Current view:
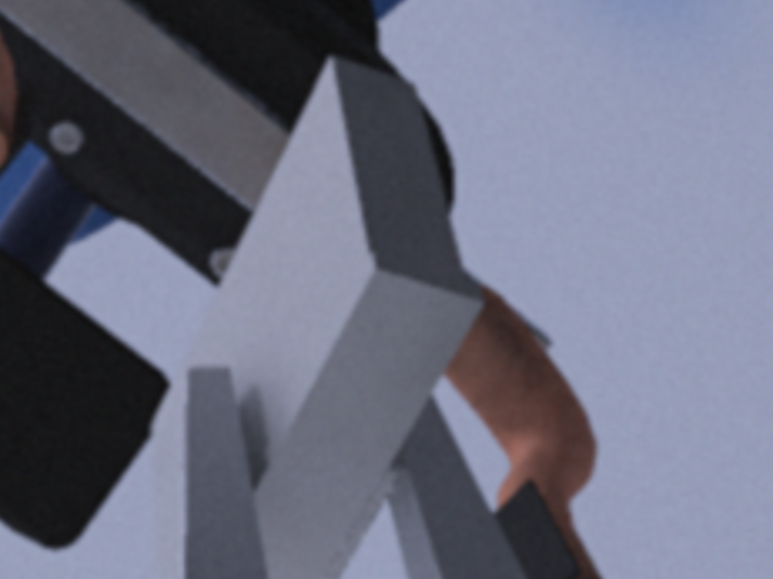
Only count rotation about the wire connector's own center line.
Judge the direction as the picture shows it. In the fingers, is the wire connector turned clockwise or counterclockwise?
clockwise
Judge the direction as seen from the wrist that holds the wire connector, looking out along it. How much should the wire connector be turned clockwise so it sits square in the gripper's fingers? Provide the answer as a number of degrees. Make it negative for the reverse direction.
-19
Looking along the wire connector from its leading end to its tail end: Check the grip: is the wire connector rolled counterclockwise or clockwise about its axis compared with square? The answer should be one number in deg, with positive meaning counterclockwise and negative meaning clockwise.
19
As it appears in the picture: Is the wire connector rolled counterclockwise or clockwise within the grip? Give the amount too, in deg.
clockwise, 19°
